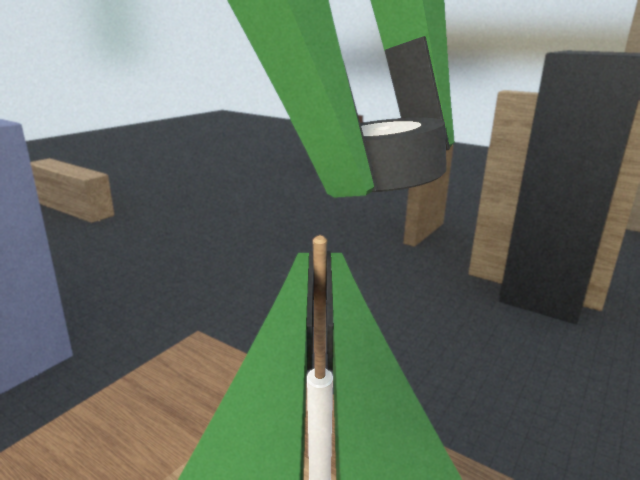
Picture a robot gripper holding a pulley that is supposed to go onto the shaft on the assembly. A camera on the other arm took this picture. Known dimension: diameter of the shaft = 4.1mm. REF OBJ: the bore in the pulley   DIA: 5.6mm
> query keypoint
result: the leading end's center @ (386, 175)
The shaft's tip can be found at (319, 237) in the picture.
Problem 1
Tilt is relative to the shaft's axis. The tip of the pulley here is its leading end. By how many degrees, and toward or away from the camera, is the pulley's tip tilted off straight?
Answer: 12 degrees, toward the camera.
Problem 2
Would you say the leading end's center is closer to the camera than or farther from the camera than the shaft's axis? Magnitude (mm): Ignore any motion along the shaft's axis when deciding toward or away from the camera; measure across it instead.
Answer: Farther, 24 mm
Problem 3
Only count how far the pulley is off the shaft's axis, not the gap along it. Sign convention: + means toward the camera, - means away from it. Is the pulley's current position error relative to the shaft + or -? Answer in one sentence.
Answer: The error is -.
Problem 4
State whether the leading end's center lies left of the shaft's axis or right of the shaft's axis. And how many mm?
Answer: Right, 20 mm
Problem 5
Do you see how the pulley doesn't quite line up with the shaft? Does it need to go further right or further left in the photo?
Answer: It needs to go further left.
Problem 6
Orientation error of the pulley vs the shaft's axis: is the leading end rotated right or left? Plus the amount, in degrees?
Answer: Right, 8 degrees
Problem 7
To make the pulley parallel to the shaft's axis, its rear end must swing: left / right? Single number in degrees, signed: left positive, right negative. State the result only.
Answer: -8
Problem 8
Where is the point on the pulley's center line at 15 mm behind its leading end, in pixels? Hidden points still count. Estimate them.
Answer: (382, 129)
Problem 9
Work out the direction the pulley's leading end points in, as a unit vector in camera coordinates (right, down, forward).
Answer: [0.13, 0.93, 0.36]
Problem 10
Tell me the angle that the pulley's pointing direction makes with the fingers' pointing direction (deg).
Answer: 10 degrees
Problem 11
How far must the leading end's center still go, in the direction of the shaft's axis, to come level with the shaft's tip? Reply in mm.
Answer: 10 mm
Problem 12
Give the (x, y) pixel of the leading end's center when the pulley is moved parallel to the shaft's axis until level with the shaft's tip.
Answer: (384, 201)
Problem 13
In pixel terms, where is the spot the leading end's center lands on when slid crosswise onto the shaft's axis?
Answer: (319, 209)
